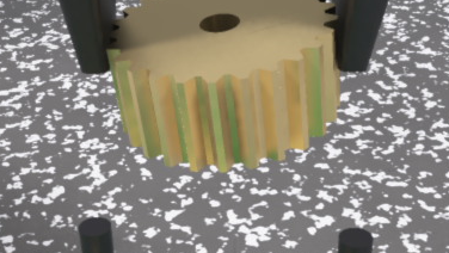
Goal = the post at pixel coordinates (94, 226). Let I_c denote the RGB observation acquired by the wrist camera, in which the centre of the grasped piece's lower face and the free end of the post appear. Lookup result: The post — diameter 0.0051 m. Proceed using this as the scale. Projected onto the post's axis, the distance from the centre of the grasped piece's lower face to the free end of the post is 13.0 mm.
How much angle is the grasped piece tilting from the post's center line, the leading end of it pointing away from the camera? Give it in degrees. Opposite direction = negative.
4.8

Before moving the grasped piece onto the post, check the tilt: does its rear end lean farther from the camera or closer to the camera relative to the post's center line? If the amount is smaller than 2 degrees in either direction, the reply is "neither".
closer

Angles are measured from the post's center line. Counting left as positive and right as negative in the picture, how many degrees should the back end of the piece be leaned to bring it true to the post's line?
-5.5°

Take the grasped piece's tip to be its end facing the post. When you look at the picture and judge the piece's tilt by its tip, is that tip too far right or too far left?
The tip is too far right.

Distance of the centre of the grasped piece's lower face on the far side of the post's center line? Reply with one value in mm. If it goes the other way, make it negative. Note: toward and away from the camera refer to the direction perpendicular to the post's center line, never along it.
12.1

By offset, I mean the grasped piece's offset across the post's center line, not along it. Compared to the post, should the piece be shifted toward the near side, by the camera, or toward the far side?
Toward the near side, 12.1 mm.
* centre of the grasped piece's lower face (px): (229, 106)
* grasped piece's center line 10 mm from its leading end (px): (223, 51)
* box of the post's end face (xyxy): [78, 217, 111, 236]
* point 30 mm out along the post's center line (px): (72, 45)
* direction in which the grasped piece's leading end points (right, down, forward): [0.13, 0.80, 0.59]
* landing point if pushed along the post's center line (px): (231, 175)
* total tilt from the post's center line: 7.3 degrees
